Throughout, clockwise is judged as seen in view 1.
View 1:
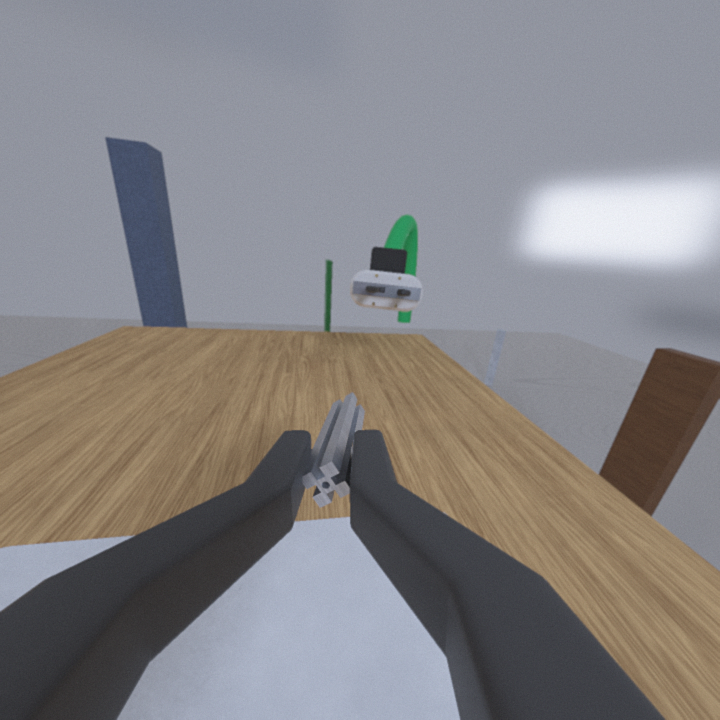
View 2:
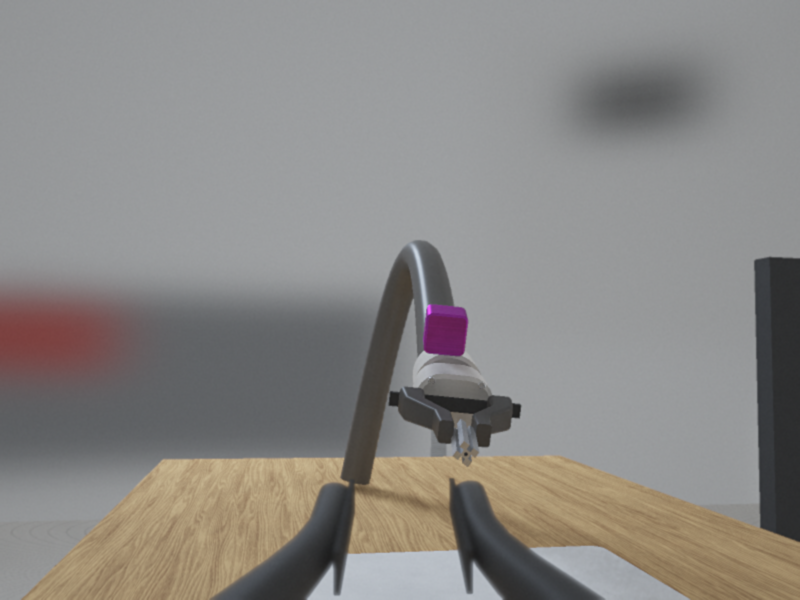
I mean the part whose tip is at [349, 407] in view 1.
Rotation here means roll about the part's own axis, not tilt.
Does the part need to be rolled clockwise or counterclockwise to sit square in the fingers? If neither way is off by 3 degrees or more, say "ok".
clockwise
